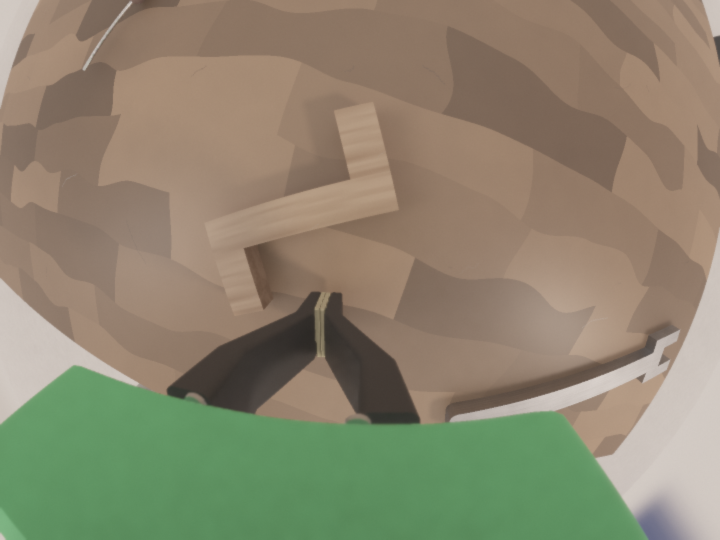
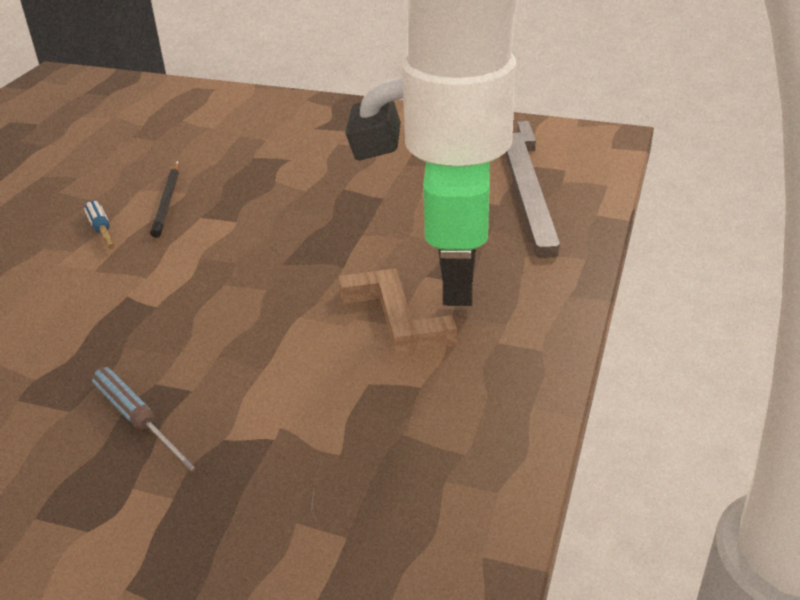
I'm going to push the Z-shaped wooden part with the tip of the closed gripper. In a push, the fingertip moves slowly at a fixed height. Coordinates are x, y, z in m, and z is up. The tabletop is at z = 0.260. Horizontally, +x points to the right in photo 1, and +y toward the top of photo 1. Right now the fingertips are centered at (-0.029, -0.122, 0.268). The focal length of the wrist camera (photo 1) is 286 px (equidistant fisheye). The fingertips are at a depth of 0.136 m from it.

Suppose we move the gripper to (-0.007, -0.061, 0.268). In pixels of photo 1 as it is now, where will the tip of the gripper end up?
(374, 183)

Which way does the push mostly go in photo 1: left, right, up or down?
up

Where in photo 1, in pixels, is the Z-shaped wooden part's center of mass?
(297, 213)

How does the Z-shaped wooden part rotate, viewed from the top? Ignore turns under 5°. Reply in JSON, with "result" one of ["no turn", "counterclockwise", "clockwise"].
{"result": "counterclockwise"}
